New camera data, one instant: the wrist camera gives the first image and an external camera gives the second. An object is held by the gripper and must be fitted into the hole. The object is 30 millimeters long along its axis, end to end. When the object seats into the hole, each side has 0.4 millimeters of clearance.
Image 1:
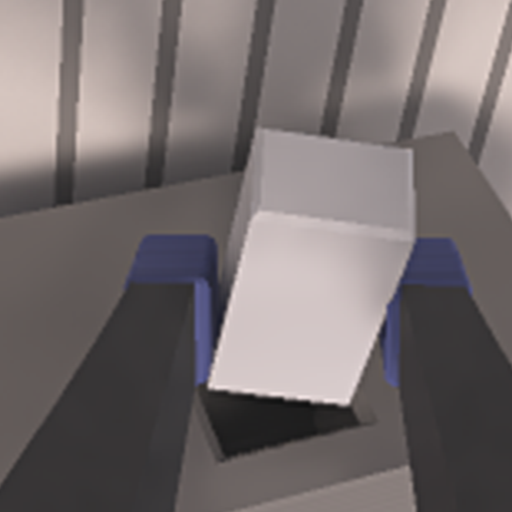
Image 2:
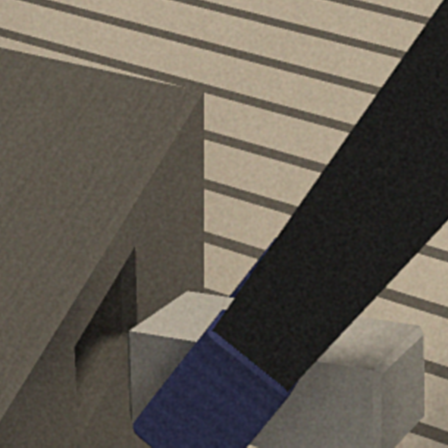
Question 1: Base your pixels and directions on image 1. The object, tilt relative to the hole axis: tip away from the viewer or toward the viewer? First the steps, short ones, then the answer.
Tip at (279, 355)
30 mm back along its center line: (334, 182)
If it were straight, that would be at (297, 142)
The difference has a component of 31.6 px toward the viewer
At about 7.02 px/mm, that's 31.6 / 7.02 = 4.5 mm
Its back end leans asin(4.5 / 30) = 9° that way, so its tip points away from the viewer
=> away
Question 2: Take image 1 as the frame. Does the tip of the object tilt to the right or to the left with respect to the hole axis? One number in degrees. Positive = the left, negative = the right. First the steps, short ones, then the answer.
Tip at (279, 355)
30 mm back along its center line: (334, 182)
If it were straight, that would be at (297, 142)
The difference has a component of 40.0 px to the right
At about 10.76 px/mm, that's 40.0 / 10.76 = 3.7 mm
Its back end leans asin(3.7 / 30) = 7° that way, so its tip points to the left
=> 7
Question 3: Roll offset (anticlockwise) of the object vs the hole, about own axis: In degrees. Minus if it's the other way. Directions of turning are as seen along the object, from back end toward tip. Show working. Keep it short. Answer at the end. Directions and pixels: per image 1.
Across its tip, its midline runs from (216, 348) to (341, 363)
Matched to the hole, that would run from (219, 367) to (337, 344)
So it's rolled about 21° clockwise
=> -21
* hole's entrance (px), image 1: (275, 392)
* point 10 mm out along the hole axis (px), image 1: (281, 331)
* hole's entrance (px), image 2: (107, 341)
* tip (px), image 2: (155, 354)
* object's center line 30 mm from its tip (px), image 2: (399, 395)
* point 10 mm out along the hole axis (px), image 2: (186, 362)
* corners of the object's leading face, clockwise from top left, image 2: (127, 333), (179, 297), (182, 374), (129, 413)
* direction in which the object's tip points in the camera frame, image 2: [-0.86, -0.06, 0.51]
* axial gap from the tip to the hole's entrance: 6.1 mm
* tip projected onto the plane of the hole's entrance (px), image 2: (107, 341)
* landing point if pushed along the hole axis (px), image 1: (276, 392)
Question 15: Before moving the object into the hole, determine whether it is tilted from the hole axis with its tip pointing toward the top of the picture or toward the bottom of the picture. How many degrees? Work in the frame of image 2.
down, 5°
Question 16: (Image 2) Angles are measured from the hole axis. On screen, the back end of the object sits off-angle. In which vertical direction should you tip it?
Down
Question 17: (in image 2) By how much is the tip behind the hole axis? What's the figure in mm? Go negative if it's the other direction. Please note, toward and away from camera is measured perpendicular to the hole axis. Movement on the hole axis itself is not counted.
0.0
